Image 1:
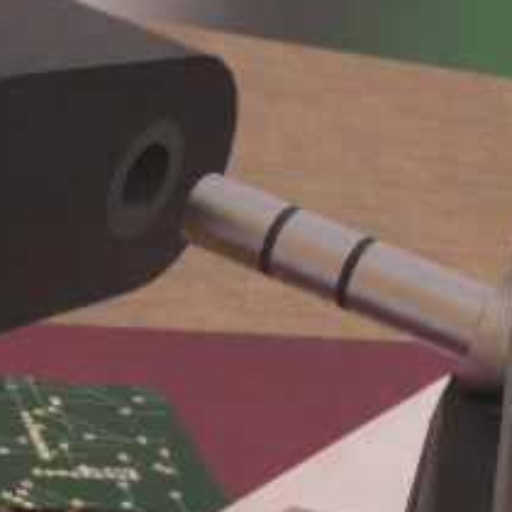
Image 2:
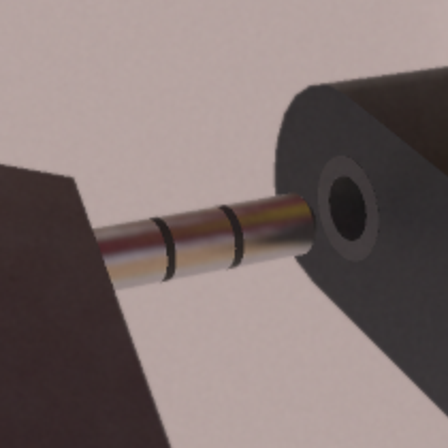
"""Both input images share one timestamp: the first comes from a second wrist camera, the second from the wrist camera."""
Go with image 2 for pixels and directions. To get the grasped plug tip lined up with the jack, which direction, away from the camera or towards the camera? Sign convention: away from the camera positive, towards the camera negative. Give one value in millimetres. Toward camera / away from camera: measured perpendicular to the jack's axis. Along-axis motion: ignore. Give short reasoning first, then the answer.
Image 2: tip at (305, 222), jack at (347, 208)
Image 1: tip at (193, 203), jack at (145, 178)
Let g be the gap along the axis, d the offset away from image 2's camera, and s the offset downward in image 2
s ≈ 0.6 mm
In image 2 it looks 4.5 mm out along the axis: 0.84 g + 0.54 d = 4.5
In image 1 it looks 0.3 mm across the axis (down is positive): -0.81 d - 0.58 s = 0.3
Solving: g = 5.9 mm, d = -0.8 mm
Final answer: 0.8
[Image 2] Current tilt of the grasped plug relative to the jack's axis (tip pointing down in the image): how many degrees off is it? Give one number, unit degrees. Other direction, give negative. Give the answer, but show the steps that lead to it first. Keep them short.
Tip at (305, 222)
20 mm back along its center line: (129, 255)
If it were straight, that would be at (129, 253)
The difference has a component of 1.9 px down in the image
At about 10.33 px/mm, that's 1.9 / 10.33 = 0.2 mm
Its back end leans asin(0.2 / 20) = 1° that way, so its tip points up in the image
Final answer: -1
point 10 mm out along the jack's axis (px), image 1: (239, 219)
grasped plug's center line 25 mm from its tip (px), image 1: (444, 309)
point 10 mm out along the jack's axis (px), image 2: (264, 223)
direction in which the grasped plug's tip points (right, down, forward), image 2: [0.92, -0.14, 0.38]
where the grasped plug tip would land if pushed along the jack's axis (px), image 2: (353, 213)
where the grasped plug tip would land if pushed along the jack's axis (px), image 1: (138, 180)
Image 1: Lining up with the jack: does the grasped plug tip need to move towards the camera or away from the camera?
away
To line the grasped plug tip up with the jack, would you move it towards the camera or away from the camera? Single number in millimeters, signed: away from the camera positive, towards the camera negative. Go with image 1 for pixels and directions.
1.0
